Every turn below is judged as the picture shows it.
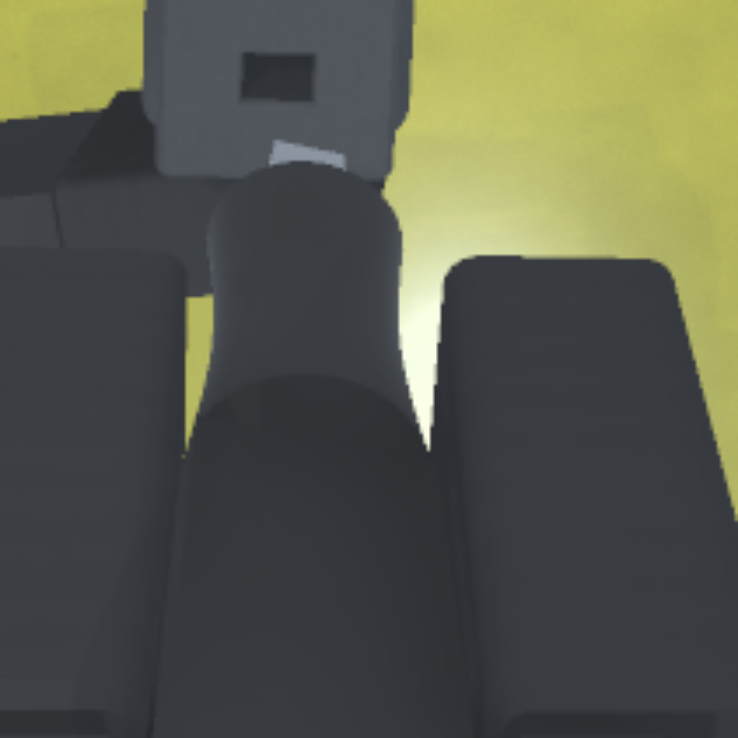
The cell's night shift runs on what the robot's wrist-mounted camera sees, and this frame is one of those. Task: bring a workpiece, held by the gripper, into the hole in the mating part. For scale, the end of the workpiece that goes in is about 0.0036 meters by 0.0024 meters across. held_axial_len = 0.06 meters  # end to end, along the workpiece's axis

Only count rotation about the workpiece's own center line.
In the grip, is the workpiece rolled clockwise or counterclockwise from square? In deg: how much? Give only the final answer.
11.3° clockwise
